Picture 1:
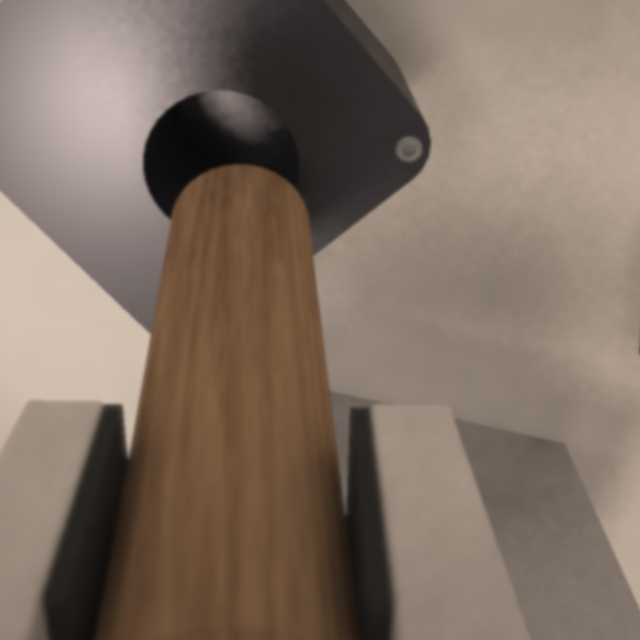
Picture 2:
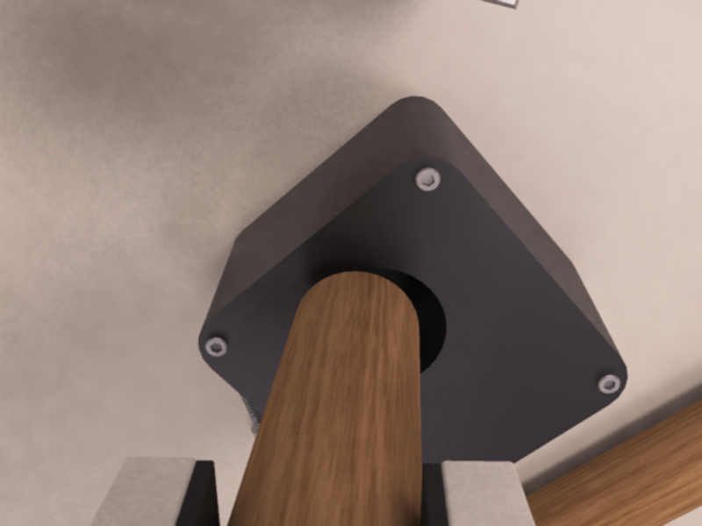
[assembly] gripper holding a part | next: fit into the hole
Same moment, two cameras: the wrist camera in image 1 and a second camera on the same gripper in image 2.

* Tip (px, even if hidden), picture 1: (240, 222)
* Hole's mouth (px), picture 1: (220, 167)
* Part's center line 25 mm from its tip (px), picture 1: (238, 301)
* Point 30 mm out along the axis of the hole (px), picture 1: (204, 235)
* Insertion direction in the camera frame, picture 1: [0.03, -0.36, 0.93]
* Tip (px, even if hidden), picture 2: (357, 324)
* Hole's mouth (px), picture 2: (377, 329)
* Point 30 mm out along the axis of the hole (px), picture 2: (378, 418)
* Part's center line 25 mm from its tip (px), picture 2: (347, 390)
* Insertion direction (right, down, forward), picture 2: [0.03, -0.44, 0.90]
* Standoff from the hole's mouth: 9 mm
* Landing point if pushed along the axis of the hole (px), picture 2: (357, 301)
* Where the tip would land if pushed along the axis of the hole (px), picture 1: (243, 201)

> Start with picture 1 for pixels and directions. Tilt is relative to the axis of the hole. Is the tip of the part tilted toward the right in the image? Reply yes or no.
no

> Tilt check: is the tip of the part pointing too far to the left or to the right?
left

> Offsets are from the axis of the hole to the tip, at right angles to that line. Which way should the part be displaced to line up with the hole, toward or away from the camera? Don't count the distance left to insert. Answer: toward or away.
toward

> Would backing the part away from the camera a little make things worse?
Yes

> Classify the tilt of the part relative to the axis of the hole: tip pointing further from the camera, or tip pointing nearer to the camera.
Nearer

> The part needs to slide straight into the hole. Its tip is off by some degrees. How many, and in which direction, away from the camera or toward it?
4.3 degrees, toward the camera.
